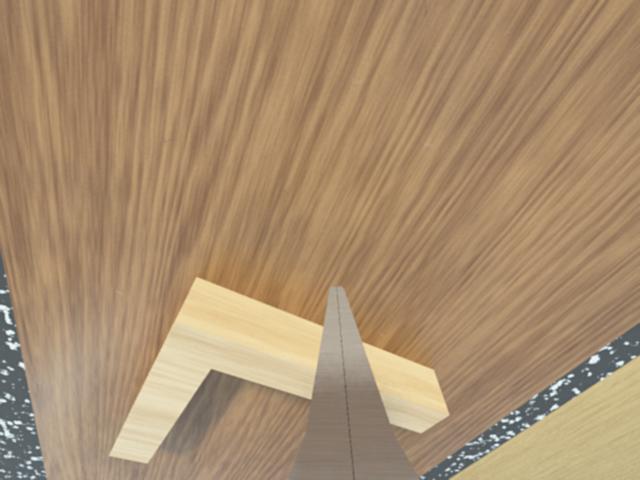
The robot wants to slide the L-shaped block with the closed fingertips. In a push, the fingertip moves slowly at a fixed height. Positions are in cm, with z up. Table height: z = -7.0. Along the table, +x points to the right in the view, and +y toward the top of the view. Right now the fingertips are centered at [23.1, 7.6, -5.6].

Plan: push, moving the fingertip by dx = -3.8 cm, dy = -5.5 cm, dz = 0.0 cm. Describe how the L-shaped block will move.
It slides along with almost no turn.
